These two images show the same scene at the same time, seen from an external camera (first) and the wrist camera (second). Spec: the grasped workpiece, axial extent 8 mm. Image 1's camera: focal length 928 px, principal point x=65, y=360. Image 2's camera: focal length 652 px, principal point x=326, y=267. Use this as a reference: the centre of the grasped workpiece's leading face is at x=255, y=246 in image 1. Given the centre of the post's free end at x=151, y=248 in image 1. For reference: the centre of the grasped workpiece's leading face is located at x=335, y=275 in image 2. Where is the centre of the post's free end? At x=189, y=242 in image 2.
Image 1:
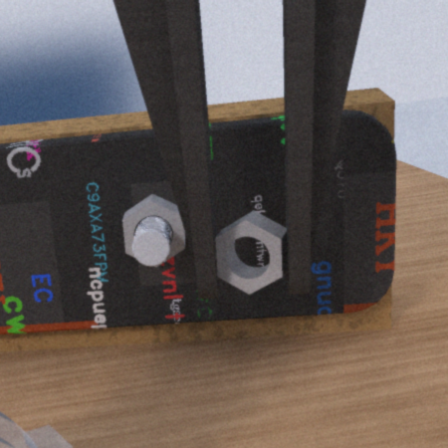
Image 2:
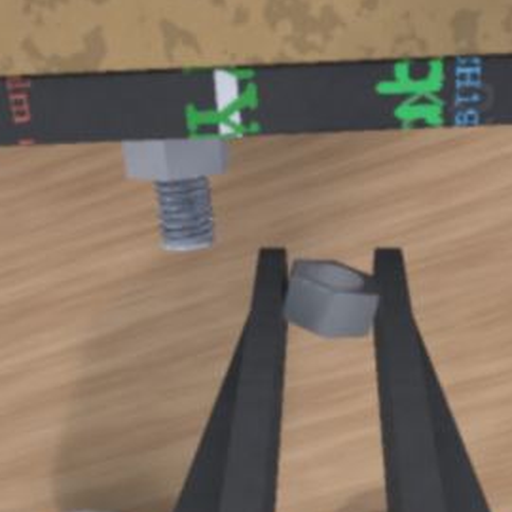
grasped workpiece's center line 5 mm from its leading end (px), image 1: x=251, y=253
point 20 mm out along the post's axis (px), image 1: x=146, y=273
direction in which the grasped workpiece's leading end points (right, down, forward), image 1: [0.39, -0.41, 0.82]
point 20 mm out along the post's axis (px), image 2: x=200, y=343
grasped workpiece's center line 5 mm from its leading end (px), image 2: x=329, y=300
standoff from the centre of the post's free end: 7 mm
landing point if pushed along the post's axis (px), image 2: x=334, y=237
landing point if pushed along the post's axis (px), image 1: x=254, y=238

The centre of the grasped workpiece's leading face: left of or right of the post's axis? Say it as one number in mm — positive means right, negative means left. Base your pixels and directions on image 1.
26

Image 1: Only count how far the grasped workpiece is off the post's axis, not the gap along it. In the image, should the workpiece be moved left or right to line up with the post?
Left

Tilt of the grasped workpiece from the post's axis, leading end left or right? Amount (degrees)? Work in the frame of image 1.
right, 15 degrees

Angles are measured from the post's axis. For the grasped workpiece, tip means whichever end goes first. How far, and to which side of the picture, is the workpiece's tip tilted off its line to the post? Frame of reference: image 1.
15° to the right

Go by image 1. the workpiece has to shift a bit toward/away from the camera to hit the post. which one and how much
away, 2 mm

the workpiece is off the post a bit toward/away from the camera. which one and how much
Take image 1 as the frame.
toward, 2 mm

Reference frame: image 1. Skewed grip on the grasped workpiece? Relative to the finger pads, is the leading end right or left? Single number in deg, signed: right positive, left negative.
13

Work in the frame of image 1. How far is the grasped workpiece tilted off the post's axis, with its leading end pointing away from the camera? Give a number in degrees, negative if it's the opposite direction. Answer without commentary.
-2

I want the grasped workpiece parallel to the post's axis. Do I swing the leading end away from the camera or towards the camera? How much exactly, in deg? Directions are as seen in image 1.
away, 2 degrees

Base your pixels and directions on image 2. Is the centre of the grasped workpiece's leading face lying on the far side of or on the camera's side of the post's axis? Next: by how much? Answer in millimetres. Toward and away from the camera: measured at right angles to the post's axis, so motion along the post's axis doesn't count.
camera's side, 4 mm

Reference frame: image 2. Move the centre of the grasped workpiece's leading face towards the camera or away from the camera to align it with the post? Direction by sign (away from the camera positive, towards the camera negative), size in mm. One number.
4
